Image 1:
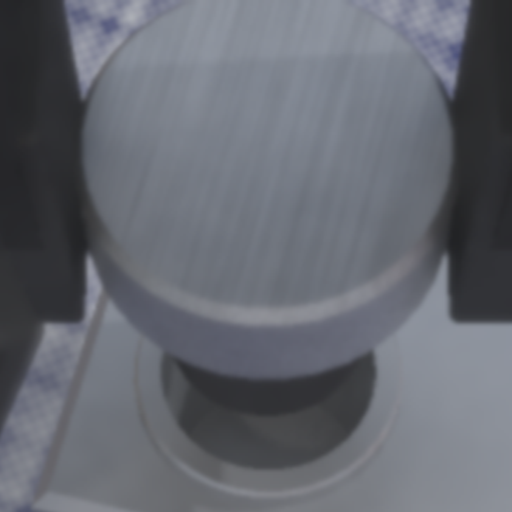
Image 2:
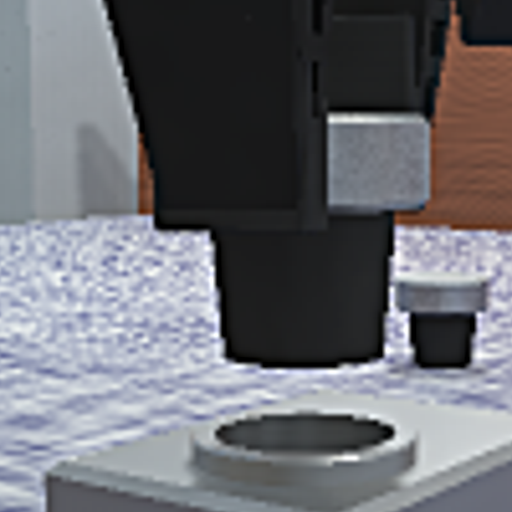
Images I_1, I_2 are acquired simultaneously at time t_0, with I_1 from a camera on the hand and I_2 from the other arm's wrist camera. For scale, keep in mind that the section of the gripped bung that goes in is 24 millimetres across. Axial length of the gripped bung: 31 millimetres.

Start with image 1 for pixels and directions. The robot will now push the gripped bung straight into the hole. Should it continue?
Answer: Yes. It's lined up and straight, so push it straight in.
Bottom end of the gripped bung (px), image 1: (267, 323)
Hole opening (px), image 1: (268, 370)
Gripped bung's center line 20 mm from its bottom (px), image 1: (267, 217)
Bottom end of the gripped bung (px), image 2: (303, 354)
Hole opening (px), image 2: (304, 432)
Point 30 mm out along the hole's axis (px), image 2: (302, 208)
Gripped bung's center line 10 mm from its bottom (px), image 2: (303, 279)
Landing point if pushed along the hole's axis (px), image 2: (304, 432)
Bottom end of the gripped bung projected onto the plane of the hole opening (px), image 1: (267, 370)
